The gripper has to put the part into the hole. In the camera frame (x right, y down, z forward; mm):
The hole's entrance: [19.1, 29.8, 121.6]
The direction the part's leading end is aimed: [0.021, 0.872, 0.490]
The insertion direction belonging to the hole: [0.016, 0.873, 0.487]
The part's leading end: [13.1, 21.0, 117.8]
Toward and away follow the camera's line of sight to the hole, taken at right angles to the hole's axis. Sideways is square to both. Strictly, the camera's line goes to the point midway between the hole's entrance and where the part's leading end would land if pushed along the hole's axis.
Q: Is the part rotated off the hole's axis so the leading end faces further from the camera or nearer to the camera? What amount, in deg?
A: 0°
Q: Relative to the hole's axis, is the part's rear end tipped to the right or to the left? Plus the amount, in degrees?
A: 0°
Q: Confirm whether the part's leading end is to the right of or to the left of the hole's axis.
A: left
